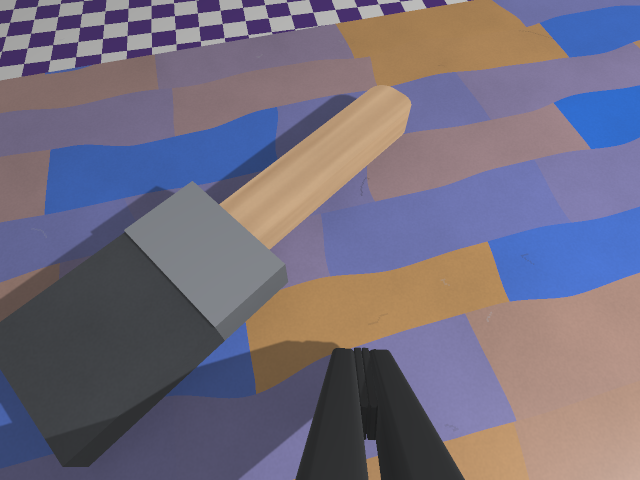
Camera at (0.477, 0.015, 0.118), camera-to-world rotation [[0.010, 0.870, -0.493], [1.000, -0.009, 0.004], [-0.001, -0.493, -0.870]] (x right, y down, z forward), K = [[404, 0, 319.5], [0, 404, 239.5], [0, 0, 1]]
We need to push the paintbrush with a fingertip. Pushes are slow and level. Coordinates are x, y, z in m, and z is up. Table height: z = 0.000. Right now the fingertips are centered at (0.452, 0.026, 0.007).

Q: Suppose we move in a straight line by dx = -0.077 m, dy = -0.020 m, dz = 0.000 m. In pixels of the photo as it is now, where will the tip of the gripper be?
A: (291, 147)

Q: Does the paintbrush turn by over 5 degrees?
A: Yes
